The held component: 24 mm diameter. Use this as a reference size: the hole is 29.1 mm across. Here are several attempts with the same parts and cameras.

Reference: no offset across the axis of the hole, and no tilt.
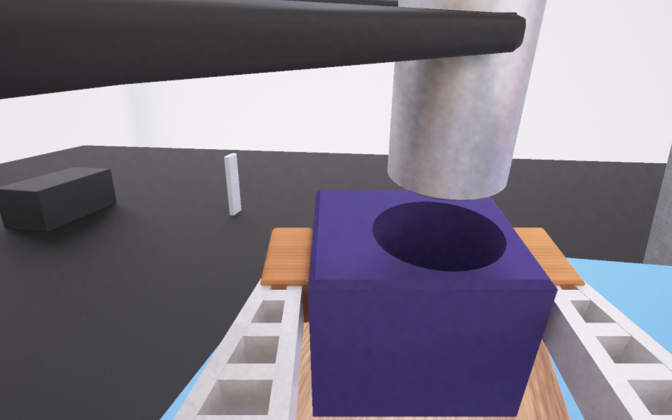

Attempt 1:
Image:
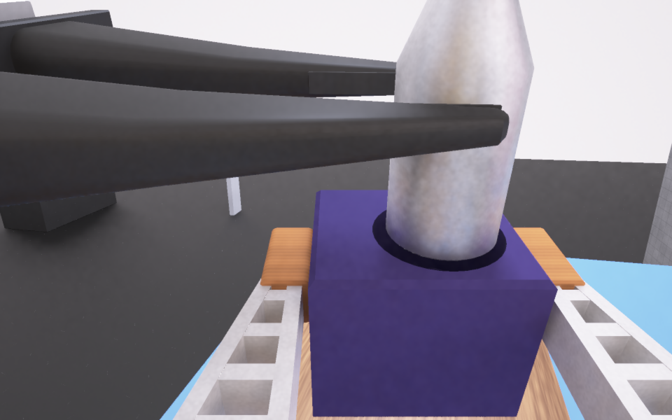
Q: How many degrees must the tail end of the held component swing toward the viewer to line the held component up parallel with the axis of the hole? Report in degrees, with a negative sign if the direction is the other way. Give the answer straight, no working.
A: -0.1
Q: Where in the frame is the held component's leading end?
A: (439, 230)
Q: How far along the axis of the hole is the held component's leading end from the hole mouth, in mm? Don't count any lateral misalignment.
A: 0.4 mm

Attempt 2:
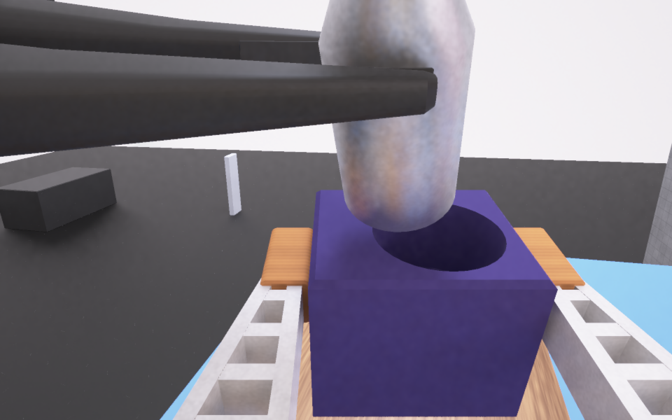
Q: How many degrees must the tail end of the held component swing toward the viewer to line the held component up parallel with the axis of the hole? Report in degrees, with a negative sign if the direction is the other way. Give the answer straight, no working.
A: -21.2
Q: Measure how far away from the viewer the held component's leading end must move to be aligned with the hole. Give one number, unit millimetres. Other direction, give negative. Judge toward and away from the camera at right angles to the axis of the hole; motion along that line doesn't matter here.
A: -0.7
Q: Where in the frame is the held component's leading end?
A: (398, 190)
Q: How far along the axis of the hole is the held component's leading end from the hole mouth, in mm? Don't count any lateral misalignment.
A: 9.0 mm

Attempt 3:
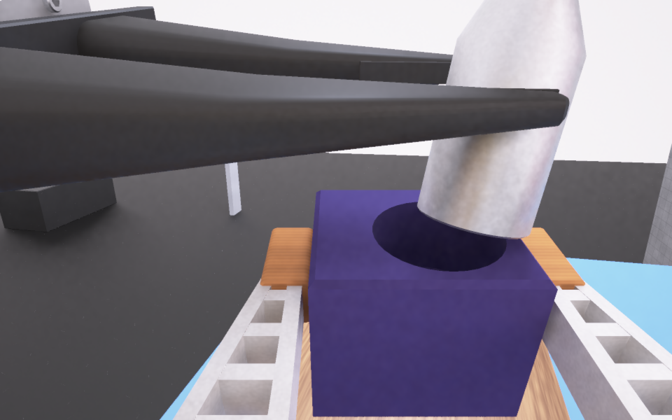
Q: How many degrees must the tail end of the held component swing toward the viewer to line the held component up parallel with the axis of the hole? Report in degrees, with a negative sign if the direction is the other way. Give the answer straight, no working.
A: +15.9
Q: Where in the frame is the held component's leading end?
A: (471, 219)
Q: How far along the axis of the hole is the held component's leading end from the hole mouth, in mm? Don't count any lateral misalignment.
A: 3.5 mm

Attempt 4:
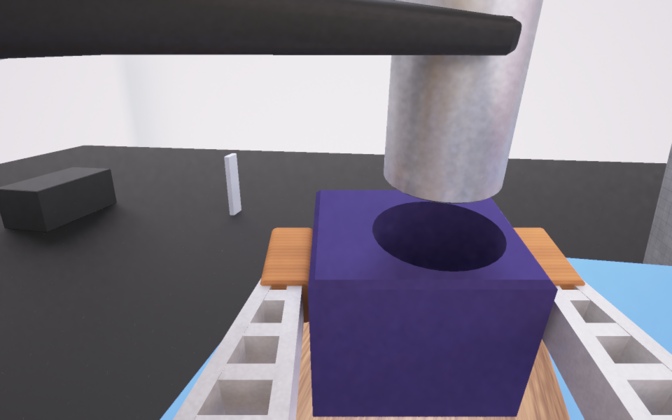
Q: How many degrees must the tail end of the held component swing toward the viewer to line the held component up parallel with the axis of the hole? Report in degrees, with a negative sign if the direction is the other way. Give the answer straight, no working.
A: -0.5
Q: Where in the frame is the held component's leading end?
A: (441, 177)
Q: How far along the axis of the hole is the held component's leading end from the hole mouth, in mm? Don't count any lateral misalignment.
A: 13.3 mm

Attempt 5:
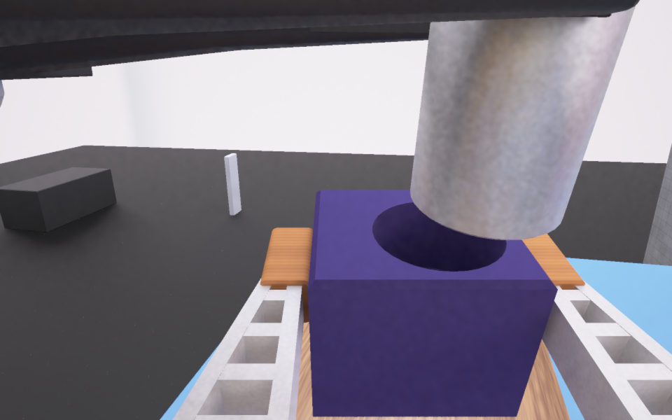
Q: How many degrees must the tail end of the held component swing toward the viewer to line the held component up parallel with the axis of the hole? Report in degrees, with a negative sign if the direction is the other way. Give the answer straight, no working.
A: -1.5
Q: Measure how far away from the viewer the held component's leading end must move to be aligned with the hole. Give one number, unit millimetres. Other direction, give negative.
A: +16.4
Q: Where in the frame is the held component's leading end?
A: (482, 200)
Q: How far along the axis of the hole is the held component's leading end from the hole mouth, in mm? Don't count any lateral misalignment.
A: 17.2 mm

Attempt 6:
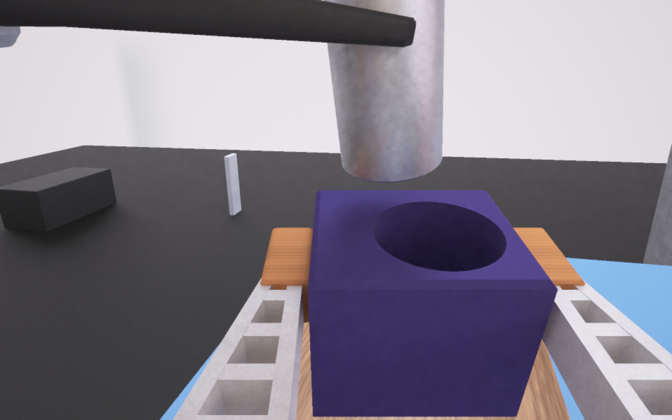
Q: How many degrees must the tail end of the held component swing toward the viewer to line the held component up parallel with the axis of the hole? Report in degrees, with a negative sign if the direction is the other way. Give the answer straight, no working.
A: -4.4
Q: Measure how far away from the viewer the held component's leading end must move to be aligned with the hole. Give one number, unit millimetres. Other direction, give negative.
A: -12.9
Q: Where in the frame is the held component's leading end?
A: (391, 159)
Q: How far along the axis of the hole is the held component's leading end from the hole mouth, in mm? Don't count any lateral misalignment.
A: 11.2 mm

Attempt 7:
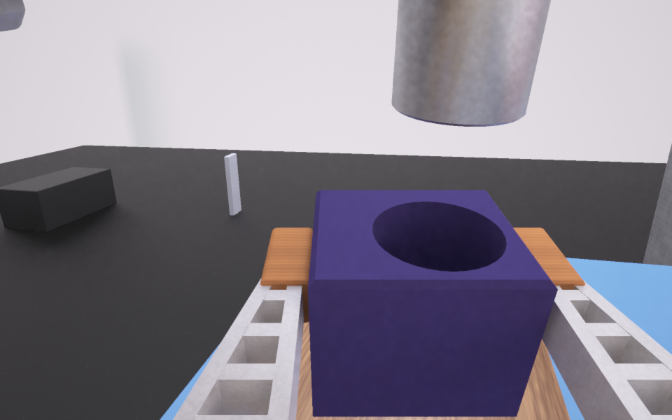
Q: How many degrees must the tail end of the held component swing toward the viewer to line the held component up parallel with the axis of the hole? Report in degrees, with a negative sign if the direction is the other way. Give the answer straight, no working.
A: +0.1
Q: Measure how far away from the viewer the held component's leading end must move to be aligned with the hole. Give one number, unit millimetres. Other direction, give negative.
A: +2.2
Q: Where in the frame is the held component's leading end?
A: (456, 107)
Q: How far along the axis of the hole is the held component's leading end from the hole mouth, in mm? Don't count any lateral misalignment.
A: 28.5 mm
